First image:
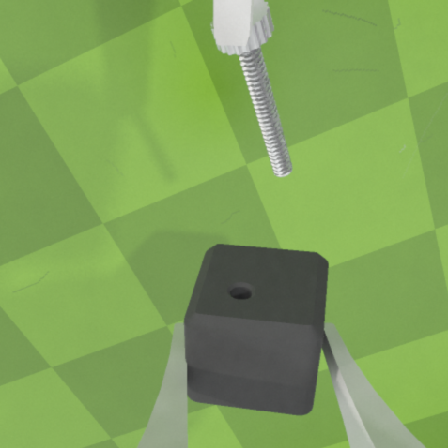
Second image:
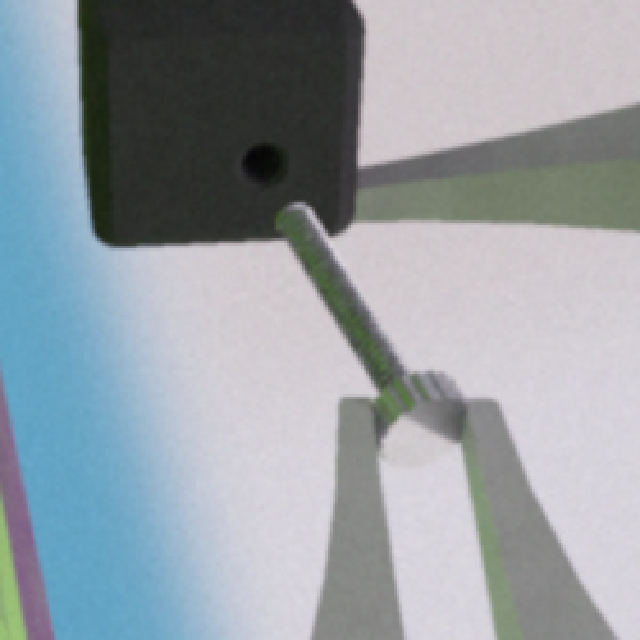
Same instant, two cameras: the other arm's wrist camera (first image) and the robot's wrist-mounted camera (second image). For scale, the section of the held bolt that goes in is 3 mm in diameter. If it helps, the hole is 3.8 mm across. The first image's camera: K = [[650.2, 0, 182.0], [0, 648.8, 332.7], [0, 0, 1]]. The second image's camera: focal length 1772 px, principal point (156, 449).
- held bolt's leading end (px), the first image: (283, 170)
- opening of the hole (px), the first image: (241, 290)
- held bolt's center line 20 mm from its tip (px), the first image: (249, 49)
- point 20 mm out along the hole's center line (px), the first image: (244, 185)
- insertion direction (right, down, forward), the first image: [0.03, 0.75, 0.66]
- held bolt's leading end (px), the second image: (292, 217)
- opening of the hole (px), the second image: (262, 165)
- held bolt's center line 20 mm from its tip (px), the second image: (399, 389)
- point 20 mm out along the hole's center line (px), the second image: (295, 265)
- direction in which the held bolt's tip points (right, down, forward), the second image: [-0.34, -0.70, 0.63]
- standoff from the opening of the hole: 22 mm
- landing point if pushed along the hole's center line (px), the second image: (255, 108)
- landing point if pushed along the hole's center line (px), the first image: (274, 291)

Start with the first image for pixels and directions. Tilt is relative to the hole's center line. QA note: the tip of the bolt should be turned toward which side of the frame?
Left

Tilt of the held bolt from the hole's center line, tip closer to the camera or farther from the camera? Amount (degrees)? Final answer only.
farther, 14.1°

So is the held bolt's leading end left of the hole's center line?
no
